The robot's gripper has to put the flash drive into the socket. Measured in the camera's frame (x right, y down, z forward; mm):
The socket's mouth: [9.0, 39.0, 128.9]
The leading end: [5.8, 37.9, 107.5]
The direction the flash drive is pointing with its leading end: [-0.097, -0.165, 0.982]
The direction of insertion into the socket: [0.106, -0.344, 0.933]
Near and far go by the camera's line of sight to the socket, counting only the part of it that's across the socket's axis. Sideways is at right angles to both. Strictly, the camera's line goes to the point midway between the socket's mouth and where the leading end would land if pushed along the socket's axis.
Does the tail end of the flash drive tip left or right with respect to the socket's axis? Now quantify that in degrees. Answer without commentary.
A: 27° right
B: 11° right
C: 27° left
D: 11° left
B
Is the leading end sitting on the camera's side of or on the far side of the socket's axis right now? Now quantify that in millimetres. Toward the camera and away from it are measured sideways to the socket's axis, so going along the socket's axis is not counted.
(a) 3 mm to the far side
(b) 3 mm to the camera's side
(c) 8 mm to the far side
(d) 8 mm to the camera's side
d
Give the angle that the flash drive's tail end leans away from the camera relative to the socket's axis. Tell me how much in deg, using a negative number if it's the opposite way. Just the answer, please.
-11
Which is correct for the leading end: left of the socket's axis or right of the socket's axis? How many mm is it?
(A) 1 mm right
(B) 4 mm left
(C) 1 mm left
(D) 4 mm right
C
